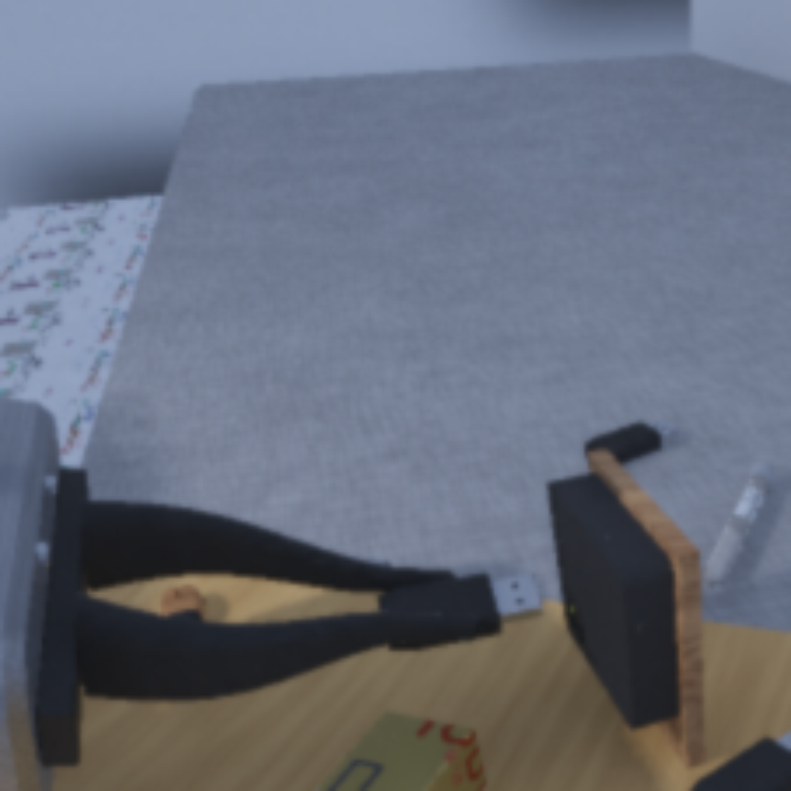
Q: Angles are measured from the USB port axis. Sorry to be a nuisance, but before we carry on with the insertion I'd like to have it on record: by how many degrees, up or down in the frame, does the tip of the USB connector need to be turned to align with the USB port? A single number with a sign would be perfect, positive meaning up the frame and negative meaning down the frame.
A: +3°
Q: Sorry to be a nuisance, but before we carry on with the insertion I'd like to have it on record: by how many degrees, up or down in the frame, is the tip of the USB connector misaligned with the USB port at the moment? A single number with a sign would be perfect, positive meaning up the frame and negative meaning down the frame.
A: -3°
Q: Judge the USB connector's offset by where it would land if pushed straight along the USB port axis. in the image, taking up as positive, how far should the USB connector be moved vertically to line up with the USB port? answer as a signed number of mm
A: -11 mm
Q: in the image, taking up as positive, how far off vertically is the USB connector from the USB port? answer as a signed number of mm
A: +11 mm
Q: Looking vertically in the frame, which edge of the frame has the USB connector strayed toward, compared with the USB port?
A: The top edge
